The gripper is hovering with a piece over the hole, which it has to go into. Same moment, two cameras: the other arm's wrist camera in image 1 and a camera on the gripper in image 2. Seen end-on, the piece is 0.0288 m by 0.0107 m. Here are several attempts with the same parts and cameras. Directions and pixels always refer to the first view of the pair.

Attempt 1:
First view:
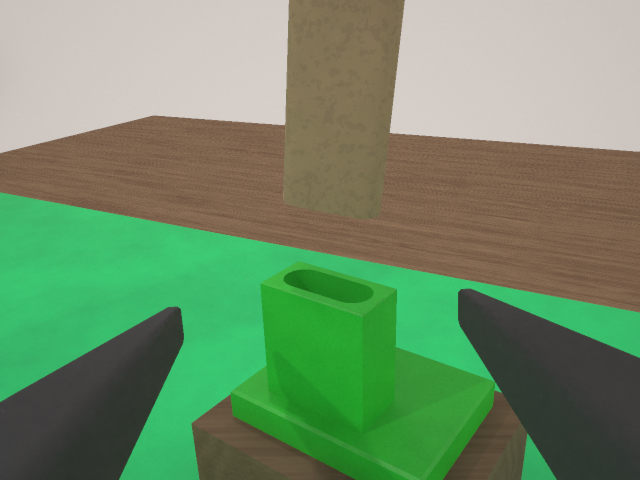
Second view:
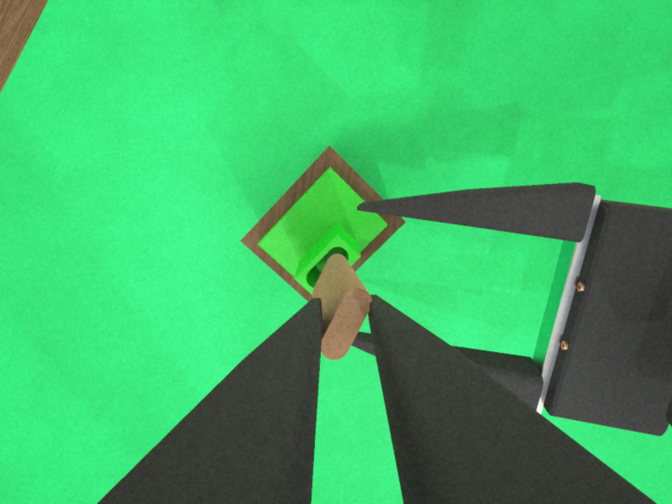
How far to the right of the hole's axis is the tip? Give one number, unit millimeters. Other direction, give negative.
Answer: 1.7
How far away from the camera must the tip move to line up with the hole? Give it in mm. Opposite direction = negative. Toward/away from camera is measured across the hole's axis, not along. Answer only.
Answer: 1.4
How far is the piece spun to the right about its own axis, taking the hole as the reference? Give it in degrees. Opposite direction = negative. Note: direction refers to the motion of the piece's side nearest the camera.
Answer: 17
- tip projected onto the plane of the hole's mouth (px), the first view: (332, 287)

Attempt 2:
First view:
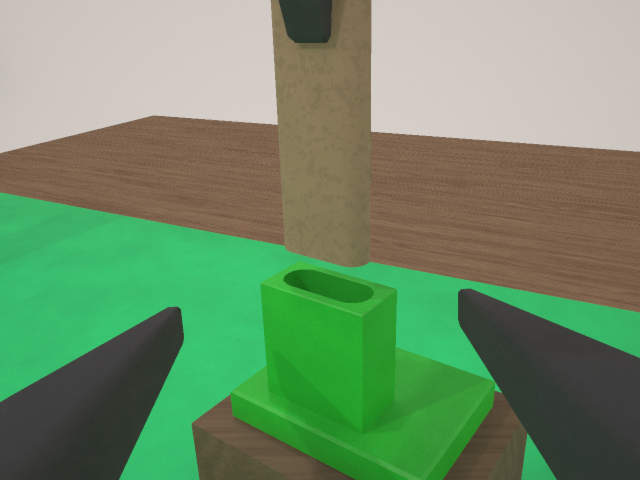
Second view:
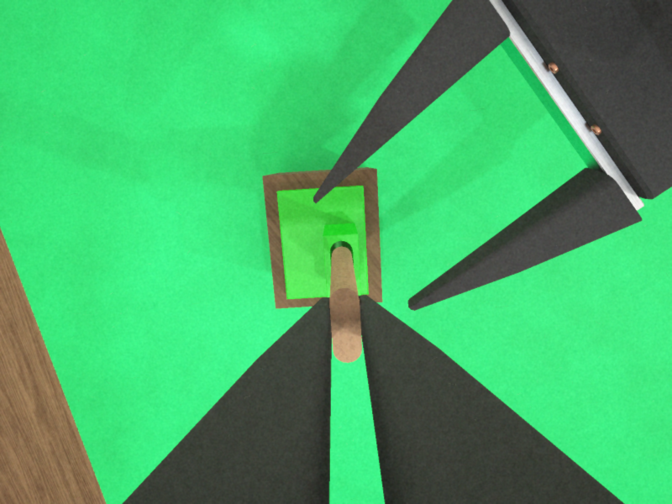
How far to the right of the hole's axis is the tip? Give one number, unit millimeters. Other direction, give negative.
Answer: 0.0
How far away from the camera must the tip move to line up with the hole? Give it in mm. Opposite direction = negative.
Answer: 0.0
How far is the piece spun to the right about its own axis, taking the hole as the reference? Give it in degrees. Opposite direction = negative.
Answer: 0
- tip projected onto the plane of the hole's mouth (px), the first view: (327, 285)

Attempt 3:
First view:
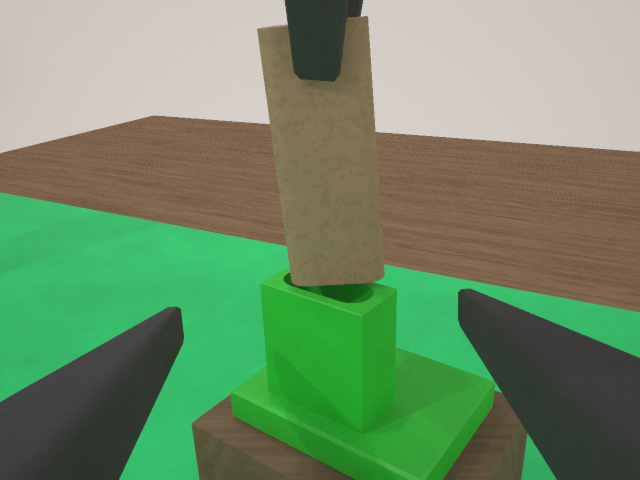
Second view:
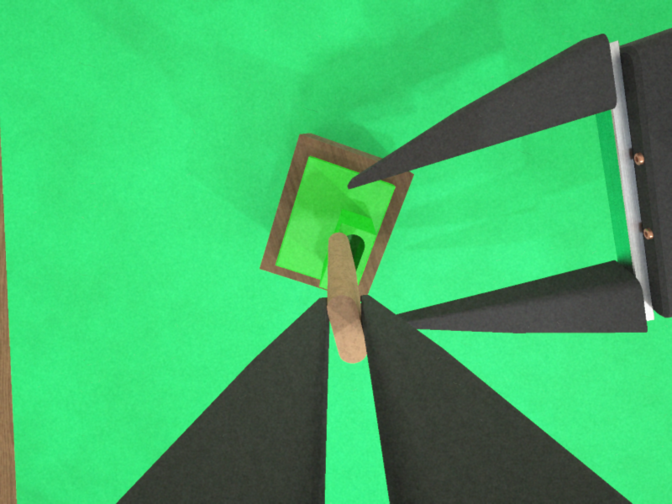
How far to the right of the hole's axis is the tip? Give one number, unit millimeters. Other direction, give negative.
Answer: 3.2
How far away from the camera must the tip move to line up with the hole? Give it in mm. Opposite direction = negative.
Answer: -1.7
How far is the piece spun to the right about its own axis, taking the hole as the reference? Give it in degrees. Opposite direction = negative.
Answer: 32
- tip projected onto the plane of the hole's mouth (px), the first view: (337, 282)

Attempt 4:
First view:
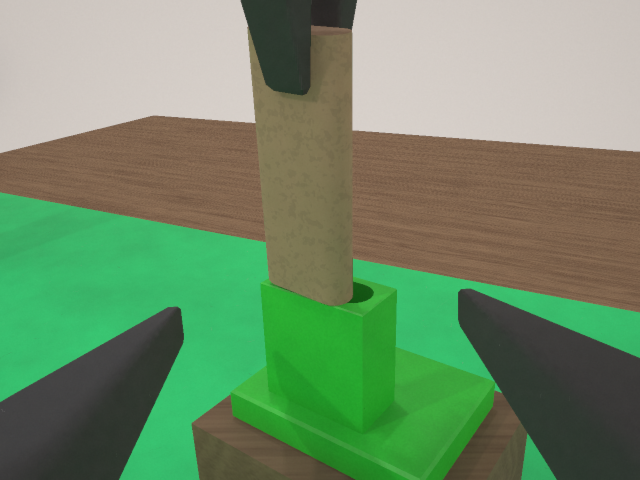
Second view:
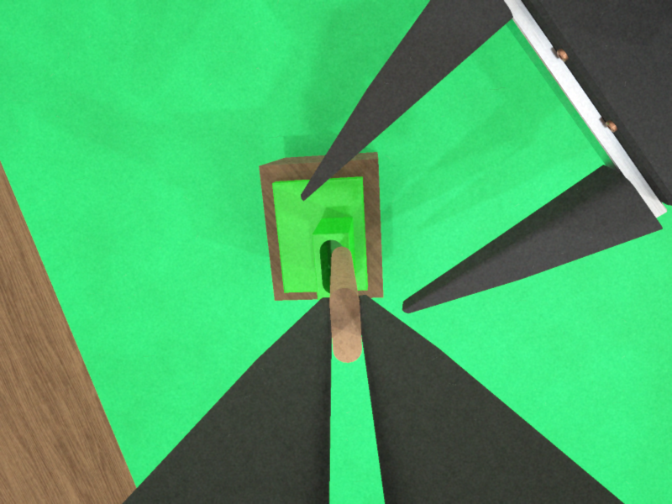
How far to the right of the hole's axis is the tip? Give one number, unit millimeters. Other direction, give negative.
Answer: -5.4
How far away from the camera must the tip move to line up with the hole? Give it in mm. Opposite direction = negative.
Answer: 2.5
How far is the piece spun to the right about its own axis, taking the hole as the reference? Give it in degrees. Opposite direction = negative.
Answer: 0
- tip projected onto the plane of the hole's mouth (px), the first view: (309, 289)

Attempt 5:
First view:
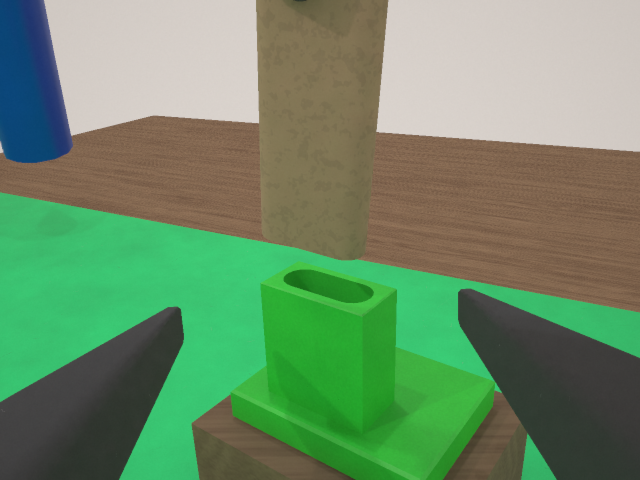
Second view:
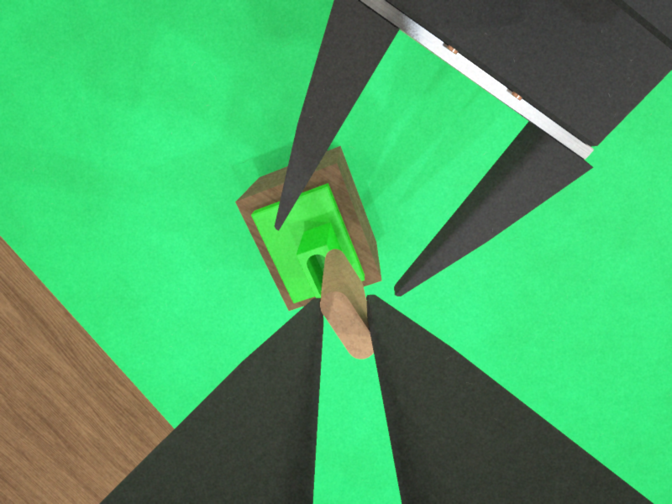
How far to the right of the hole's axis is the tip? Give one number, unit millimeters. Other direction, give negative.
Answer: -3.7
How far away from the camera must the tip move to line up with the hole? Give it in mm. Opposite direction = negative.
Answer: 18.6
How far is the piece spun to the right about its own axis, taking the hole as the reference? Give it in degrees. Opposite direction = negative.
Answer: 11
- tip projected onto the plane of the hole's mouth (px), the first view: (315, 316)
